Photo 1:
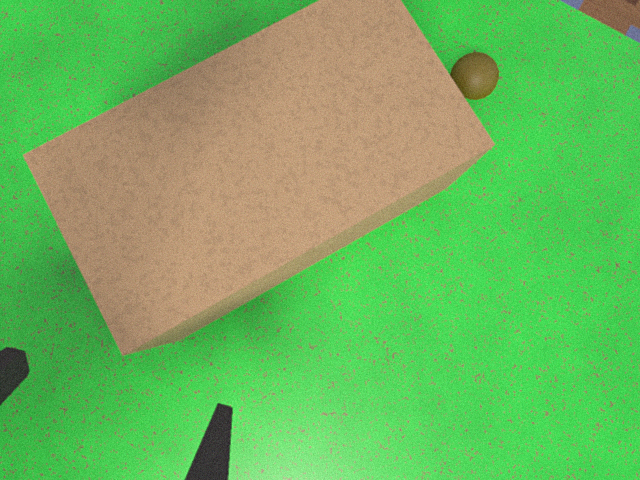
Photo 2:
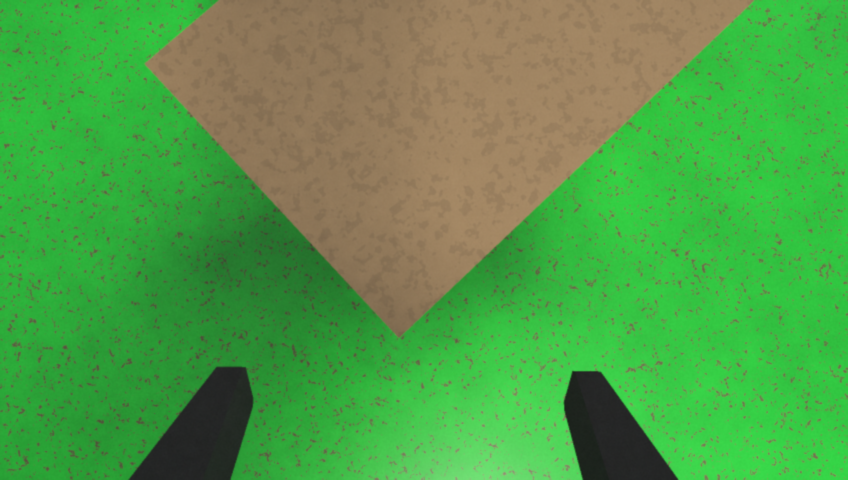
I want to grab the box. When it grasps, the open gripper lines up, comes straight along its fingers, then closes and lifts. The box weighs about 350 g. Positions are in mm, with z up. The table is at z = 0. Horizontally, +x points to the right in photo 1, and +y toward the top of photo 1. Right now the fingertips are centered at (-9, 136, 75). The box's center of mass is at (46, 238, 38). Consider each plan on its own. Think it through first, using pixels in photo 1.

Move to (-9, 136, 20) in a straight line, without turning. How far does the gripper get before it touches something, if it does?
Path of the gripper's tip: (121, 386) to (166, 367)
Height above the table: 75 mm to 20 mm
Nothing is in the way.
Answer: All the way

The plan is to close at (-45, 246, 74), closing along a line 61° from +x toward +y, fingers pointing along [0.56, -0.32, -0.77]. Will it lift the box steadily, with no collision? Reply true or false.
Open fingertips: (4, 211) and (108, 59)
Their height above the table: 74 mm
Way in: clear.
The fingers overlap it by 5 mm from their tips.
They meet a corner or a slope.
That's too steep for friction to hold.
Answer: false
